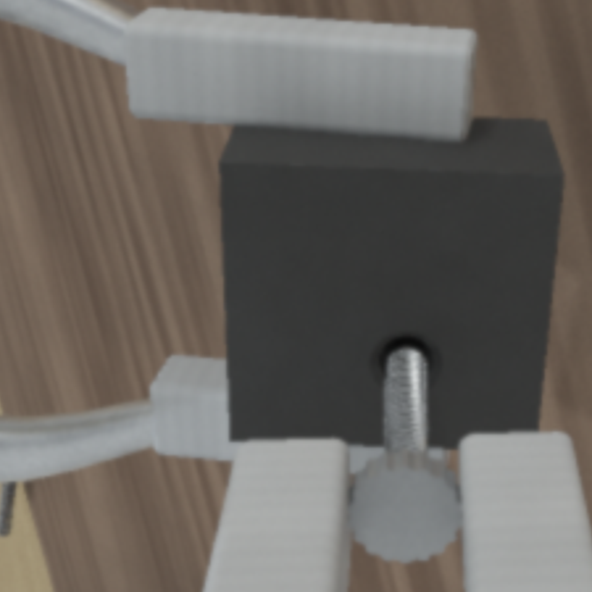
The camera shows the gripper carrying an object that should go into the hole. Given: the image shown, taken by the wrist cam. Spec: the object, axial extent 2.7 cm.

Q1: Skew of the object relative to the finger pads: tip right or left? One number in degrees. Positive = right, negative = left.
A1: 0
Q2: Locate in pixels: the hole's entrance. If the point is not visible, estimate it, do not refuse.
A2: (406, 364)
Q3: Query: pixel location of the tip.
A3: (406, 365)
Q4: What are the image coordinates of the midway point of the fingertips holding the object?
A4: (405, 477)
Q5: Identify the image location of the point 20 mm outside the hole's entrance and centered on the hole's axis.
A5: (405, 471)
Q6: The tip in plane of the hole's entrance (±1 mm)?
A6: Yes
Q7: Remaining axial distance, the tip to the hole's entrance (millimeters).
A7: 0.2 mm
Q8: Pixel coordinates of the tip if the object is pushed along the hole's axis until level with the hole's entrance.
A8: (406, 364)
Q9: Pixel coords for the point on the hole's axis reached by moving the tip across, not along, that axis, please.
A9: (406, 365)
